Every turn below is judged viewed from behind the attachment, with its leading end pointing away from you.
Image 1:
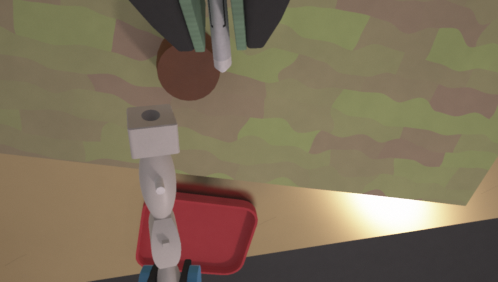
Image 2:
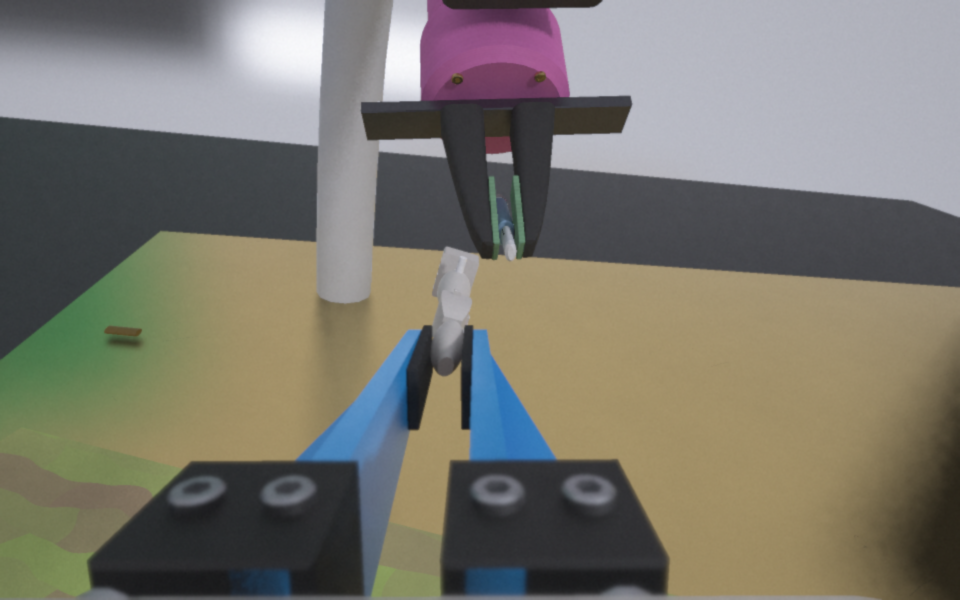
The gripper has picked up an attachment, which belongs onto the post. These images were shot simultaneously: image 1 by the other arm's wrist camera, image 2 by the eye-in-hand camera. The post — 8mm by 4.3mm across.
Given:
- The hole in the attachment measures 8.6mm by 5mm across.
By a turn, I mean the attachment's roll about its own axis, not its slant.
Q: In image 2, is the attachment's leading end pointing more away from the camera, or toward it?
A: away

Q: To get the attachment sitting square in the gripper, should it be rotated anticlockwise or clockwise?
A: anticlockwise

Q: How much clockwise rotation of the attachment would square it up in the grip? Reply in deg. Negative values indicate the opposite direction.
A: -17
